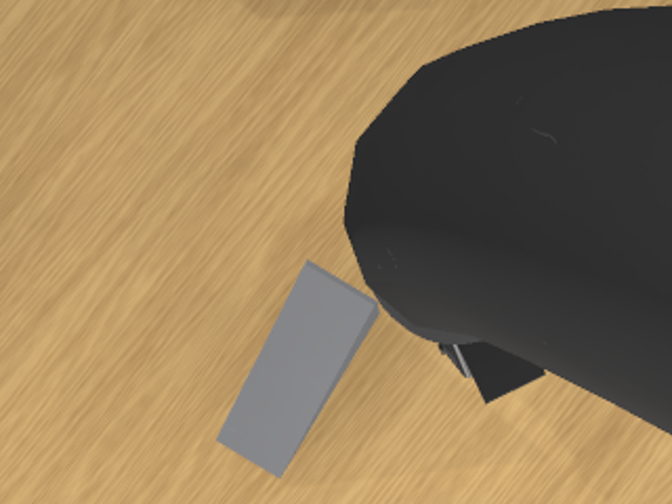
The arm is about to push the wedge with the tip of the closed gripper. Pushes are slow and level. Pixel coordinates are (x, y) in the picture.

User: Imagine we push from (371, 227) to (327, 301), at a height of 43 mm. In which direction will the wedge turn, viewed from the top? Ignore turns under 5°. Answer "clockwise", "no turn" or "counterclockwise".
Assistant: no turn
